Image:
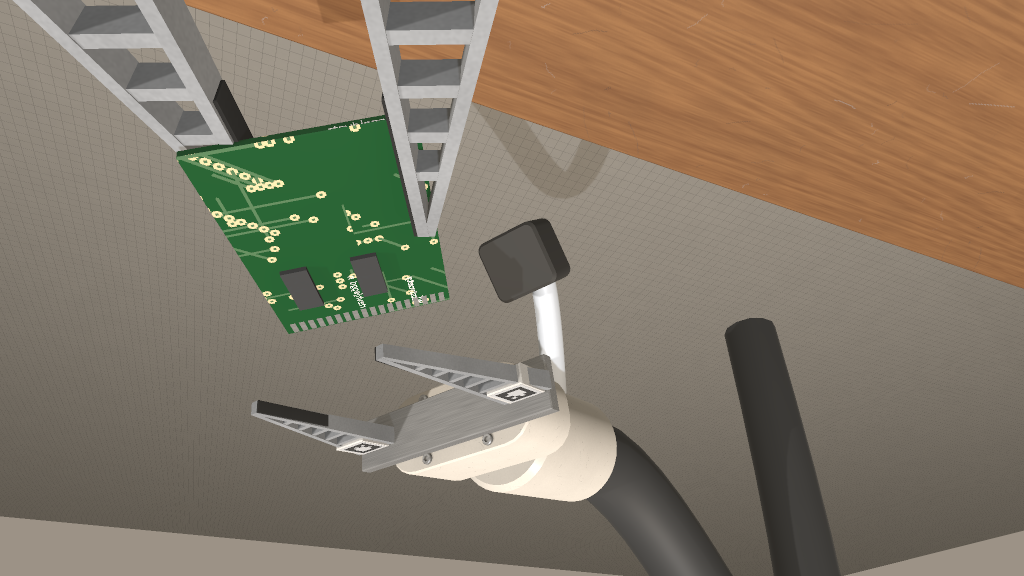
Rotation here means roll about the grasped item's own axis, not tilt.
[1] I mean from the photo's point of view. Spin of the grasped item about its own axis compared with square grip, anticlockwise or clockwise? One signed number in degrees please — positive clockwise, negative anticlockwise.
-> -14

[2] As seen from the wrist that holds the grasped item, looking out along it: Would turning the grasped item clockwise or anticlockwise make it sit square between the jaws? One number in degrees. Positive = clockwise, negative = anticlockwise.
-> 14

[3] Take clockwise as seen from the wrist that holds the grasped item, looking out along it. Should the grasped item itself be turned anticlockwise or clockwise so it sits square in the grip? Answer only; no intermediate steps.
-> Clockwise

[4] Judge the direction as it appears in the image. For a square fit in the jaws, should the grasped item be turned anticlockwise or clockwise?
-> Clockwise
